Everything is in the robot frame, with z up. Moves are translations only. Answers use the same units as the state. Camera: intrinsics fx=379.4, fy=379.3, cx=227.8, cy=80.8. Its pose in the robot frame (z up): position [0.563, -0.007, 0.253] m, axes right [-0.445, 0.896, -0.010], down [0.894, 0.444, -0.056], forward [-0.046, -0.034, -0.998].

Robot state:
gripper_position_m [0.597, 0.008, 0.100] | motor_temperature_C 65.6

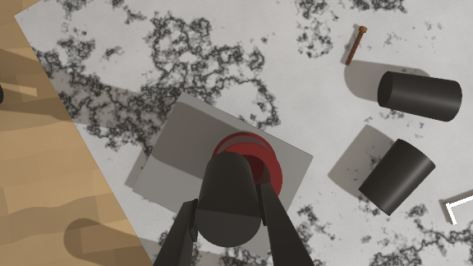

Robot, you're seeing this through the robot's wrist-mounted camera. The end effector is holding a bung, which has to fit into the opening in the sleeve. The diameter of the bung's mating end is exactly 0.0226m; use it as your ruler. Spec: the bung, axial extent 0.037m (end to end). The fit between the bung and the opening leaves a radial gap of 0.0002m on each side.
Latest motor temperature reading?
65.6 C
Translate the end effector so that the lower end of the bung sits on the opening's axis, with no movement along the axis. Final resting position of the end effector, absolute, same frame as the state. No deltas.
[0.597, 0.018, 0.100]
